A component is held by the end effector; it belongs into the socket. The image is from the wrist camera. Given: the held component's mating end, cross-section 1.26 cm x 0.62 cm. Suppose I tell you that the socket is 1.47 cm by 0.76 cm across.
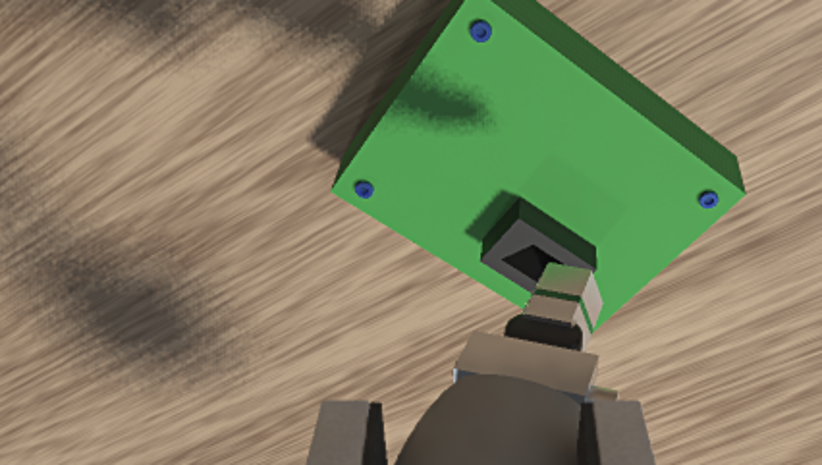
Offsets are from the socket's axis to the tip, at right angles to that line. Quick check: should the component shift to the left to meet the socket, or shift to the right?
It should shift to the left.

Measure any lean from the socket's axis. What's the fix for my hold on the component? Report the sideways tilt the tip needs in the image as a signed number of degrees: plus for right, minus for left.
-13.5°

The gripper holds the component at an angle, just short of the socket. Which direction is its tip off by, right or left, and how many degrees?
Right, 13.5 degrees

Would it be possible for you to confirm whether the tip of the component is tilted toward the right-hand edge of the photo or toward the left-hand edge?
It is tilted toward the right-hand edge.

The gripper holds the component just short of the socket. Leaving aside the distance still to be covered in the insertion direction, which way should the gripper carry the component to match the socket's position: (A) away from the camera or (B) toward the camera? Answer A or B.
A

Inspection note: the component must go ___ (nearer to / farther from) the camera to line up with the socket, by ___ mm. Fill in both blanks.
Farther from, 22.1 mm

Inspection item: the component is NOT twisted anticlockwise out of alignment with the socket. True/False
False

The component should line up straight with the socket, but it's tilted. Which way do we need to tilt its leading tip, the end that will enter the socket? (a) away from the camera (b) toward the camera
b

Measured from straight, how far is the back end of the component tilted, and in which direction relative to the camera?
3.5°, toward the camera
